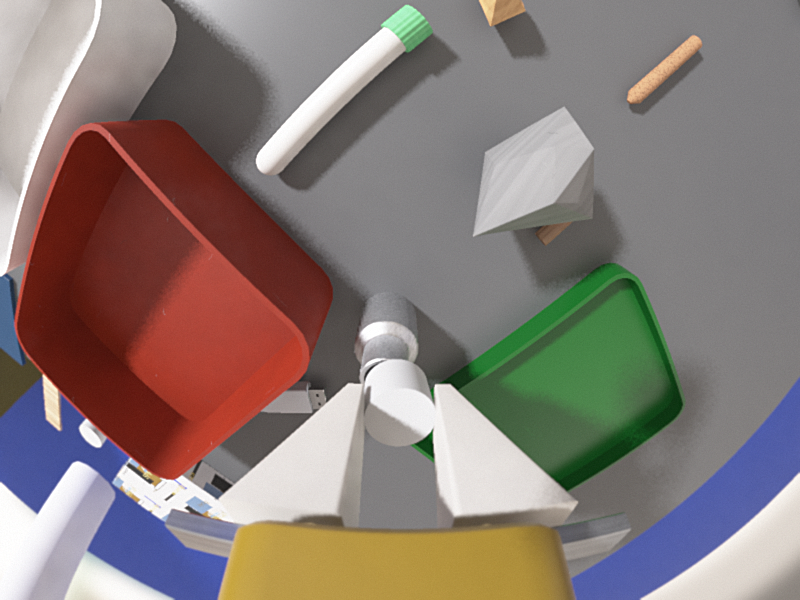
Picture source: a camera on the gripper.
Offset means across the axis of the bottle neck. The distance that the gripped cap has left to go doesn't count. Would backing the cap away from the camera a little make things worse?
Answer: Yes
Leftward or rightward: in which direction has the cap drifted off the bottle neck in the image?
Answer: Rightward
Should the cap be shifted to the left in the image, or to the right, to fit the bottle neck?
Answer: It should be shifted to the left.
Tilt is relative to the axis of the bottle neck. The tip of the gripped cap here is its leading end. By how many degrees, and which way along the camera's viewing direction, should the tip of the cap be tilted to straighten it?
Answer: 8° toward the camera
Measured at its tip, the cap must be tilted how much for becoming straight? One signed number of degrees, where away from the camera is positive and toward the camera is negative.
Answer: -8°
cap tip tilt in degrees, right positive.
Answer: -4
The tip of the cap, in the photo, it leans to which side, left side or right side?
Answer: left
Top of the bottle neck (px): [384, 379]
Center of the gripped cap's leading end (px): [396, 386]
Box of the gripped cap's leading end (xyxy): [364, 359, 427, 412]
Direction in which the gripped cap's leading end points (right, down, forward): [-0.07, -0.29, 0.96]
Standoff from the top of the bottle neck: 1.9 mm
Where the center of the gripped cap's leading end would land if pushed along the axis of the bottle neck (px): [396, 383]
